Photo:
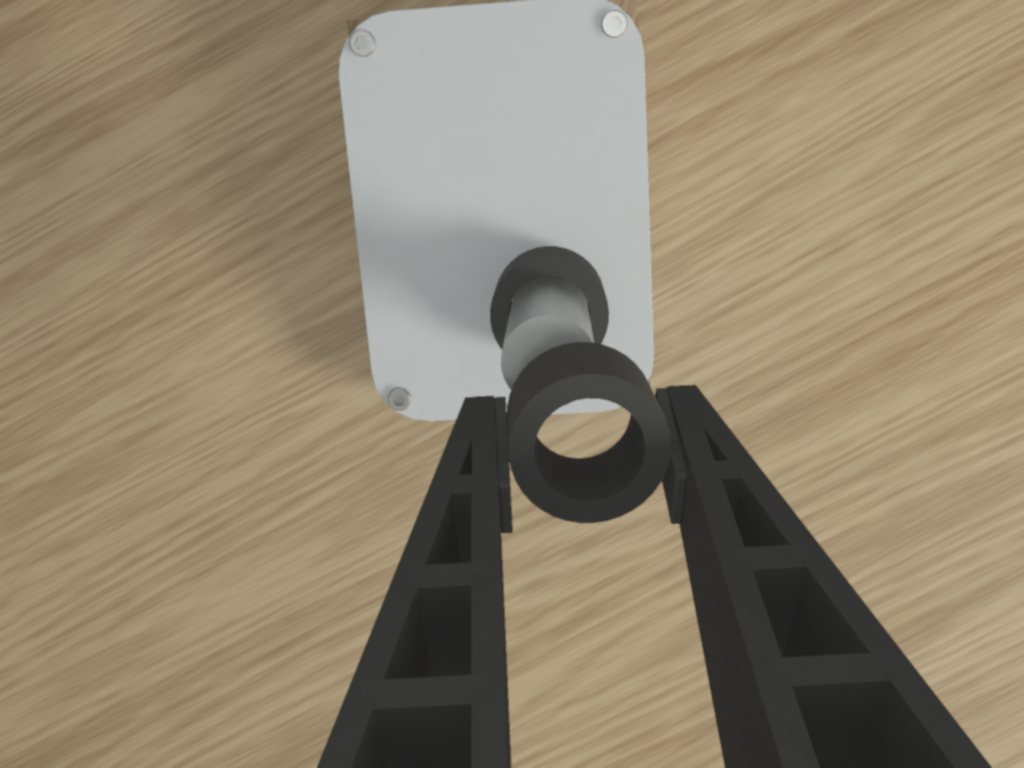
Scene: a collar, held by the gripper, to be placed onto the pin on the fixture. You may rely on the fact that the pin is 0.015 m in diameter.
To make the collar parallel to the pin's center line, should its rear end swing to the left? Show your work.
Leading end at (580, 411)
10 mm back along its center line: (586, 436)
If it were straight, that would be at (582, 432)
The difference has a component of 4.1 px to the right
At about 6.92 px/mm, that's 4.1 / 6.92 = 0.6 mm
Its rear end leans asin(0.6 / 10) = 3° that way, so its leading end points to the left
Final answer: yes
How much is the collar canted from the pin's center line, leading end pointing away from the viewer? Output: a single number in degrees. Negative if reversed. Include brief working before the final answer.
Leading end at (580, 411)
10 mm back along its center line: (586, 436)
If it were straight, that would be at (582, 432)
The difference has a component of 4.7 px away from the viewer
At about 6.55 px/mm, that's 4.7 / 6.55 = 0.7 mm
Its rear end leans asin(0.7 / 10) = 4° that way, so its leading end points toward the viewer
Final answer: -4
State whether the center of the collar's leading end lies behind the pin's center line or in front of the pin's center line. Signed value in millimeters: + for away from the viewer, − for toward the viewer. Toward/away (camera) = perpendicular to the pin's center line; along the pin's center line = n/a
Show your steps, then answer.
Leading end at (580, 411), pin at (548, 362)
Gap along the axis ≈ 3.3 mm
Pushed straight on, it lands at (579, 405)
Its miss has a component of 44.4 px away from the viewer
Scale that way ≈ 6.14 px/mm
Offset = 44.4 / 6.14 = 7.2 mm
Final answer: 7.2
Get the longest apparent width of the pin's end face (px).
96
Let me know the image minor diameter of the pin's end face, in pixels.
92
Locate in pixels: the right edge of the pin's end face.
(596, 360)
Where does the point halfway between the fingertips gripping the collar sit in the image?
(580, 415)
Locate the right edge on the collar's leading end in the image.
(653, 407)
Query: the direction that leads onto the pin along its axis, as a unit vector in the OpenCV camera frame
[0.04, -0.27, 0.96]
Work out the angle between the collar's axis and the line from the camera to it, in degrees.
22
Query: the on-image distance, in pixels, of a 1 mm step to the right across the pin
6.4
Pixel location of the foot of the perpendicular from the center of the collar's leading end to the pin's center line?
(548, 367)
